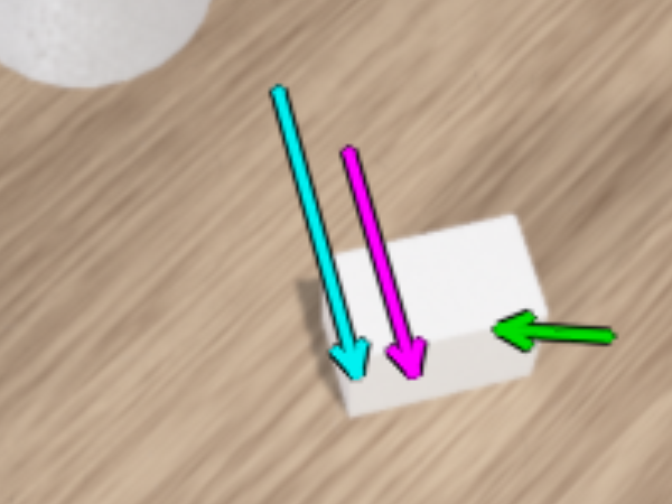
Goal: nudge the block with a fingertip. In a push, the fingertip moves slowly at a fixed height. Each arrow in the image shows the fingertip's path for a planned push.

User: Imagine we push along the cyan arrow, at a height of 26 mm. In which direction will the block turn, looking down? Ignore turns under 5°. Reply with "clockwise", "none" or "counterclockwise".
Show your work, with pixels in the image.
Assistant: The push goes from (278, 91) to (356, 373).
In the image, it goes mostly down.
The center of mass is at (430, 318). Projected to the push's height, it's at (432, 300).
The push's line passes left of the center of mass.
Pushing down, left of the center of mass, turns it counterclockwise.
Answer: counterclockwise
